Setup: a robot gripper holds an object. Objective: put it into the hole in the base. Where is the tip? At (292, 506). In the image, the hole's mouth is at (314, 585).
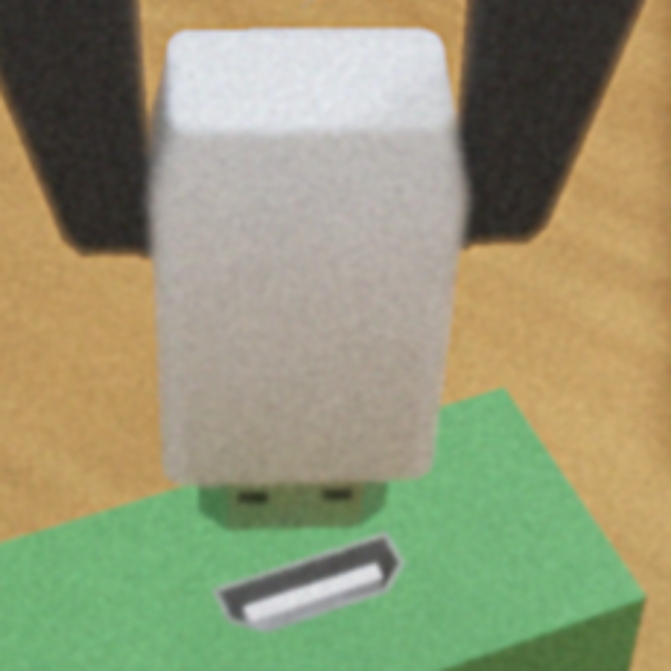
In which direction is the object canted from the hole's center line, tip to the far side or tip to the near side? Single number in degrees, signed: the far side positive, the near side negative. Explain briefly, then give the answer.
Tip at (292, 506)
30 mm back along its center line: (303, 217)
If it were straight, that would be at (293, 201)
The difference has a component of 15.0 px to the near side
At about 10.42 px/mm, that's 15.0 / 10.42 = 1.4 mm
Its top leans asin(1.4 / 30) = 3° that way, so its tip points to the far side
Final answer: 3

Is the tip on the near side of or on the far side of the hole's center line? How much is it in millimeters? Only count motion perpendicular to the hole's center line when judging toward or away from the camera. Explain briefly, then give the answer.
Tip at (292, 506), hole at (314, 585)
Gap along the axis ≈ 9.0 mm
Pushed straight in, it lands at (292, 580)
Its miss has a component of 5.1 px to the far side
Scale that way ≈ 10.08 px/mm
Offset = 5.1 / 10.08 = 0.5 mm
Final answer: 0.5 mm to the far side

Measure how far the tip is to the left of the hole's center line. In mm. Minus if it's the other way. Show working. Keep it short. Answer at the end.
Tip at (292, 506), hole at (314, 585)
Gap along the axis ≈ 9.0 mm
Pushed straight in, it lands at (292, 580)
Its miss has a component of 22.0 px left
Scale that way ≈ 12.74 px/mm
Offset = 22.0 / 12.74 = 1.7 mm
Final answer: 1.7

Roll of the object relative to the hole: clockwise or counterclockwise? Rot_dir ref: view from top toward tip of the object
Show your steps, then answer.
Across its tip, its midline runs from (198, 509) to (385, 504)
Matched to the hole, that would run from (205, 534) to (377, 480)
So it's rolled about 20° clockwise
Final answer: Clockwise

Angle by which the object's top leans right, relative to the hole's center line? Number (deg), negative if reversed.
1
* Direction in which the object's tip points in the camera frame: [-0.05, 0.64, 0.77]
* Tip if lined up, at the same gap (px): (315, 512)
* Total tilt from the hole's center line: 3°
